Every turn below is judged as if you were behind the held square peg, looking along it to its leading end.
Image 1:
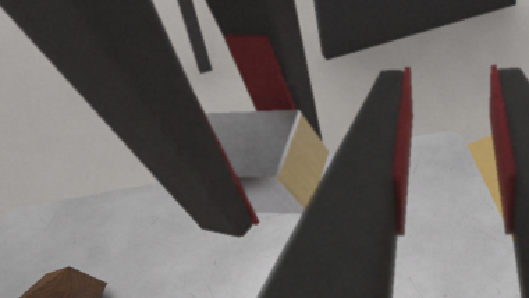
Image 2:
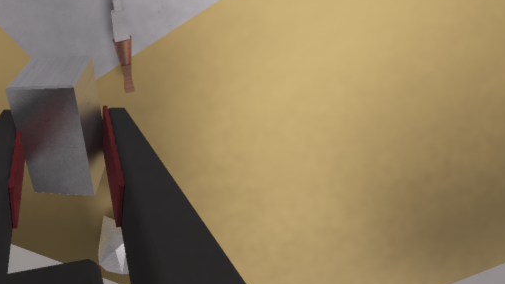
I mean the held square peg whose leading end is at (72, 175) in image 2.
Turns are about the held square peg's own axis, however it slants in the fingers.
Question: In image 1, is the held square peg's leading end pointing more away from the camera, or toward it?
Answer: toward
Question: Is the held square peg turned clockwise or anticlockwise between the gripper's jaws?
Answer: clockwise
